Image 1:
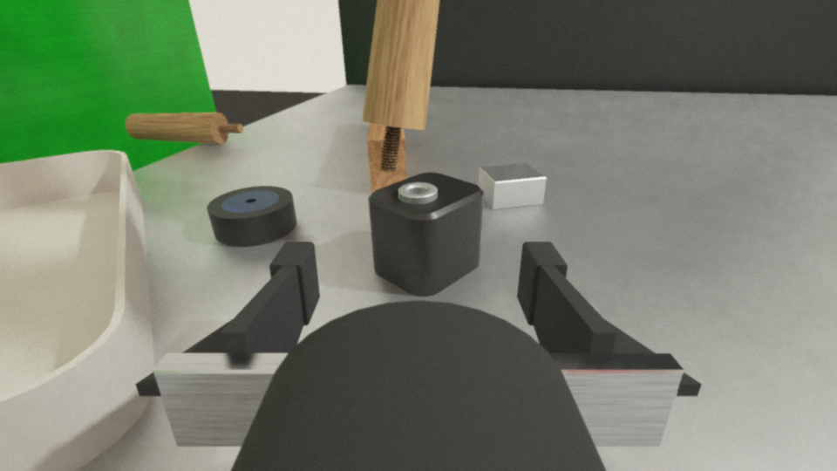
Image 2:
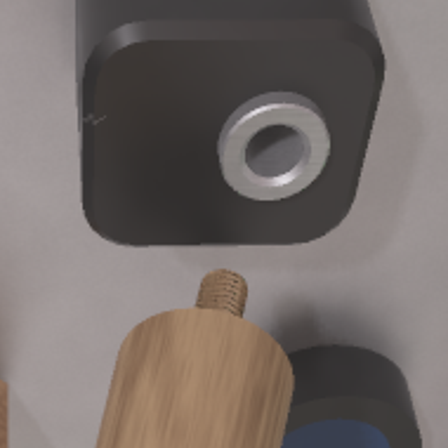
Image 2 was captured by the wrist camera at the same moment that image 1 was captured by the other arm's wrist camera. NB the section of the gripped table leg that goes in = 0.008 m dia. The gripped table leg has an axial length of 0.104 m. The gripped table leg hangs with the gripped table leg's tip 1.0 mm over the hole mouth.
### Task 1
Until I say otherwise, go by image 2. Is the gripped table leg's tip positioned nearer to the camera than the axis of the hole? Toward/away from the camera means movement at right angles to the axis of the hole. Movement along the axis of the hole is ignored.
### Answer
No
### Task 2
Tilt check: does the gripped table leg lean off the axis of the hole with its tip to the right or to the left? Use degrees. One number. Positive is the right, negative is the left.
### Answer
+14
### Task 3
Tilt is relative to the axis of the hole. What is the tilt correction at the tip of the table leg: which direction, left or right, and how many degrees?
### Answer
Left, 14°
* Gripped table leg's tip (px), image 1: (388, 170)
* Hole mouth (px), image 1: (417, 189)
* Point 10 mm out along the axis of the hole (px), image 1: (417, 165)
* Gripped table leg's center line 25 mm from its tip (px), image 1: (395, 112)
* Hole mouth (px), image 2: (274, 155)
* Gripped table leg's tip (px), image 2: (224, 287)
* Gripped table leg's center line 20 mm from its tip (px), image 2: (203, 377)
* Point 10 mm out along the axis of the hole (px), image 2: (283, 200)
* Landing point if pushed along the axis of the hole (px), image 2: (223, 282)
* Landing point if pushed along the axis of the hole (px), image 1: (388, 173)
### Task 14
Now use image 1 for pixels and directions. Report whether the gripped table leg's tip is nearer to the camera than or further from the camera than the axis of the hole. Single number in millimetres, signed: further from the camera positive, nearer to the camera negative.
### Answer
+20.1
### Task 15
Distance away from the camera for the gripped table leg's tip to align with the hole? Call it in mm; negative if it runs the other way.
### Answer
-20.1
